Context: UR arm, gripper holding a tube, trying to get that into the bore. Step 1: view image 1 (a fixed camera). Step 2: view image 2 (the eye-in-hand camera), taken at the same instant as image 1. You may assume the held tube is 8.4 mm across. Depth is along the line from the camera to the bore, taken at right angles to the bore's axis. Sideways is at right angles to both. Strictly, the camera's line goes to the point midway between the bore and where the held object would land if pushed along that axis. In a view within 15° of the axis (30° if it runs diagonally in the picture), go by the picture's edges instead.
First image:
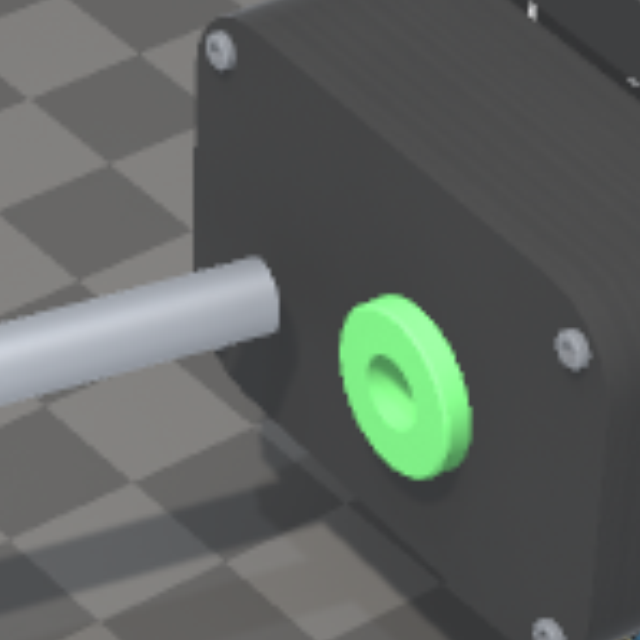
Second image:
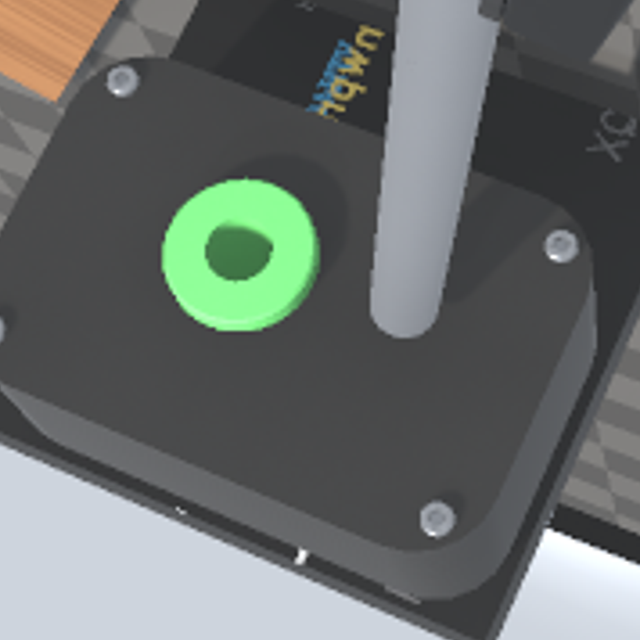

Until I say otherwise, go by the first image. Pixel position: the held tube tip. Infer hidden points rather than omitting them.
[263, 294]
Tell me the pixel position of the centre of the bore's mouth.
[391, 393]
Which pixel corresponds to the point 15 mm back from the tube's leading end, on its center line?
[137, 328]
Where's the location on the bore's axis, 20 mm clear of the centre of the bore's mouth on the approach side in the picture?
[234, 458]
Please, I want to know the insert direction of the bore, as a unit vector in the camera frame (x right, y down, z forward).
[0.83, -0.35, 0.42]
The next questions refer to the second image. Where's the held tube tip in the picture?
[404, 304]
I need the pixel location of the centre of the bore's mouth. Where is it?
[238, 249]
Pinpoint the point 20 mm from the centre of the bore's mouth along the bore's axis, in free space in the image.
[208, 185]
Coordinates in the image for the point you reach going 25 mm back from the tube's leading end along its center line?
[414, 240]
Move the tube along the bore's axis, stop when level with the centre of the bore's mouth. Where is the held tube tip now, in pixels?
[404, 307]
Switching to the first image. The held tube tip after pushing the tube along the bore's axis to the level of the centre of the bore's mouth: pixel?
[269, 292]
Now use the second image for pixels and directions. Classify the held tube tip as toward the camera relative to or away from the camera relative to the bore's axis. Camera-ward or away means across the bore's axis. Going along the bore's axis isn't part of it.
toward
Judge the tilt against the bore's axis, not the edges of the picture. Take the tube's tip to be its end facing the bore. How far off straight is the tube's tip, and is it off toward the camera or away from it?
7°, away from the camera
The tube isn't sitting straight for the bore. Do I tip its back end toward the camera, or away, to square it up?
Away
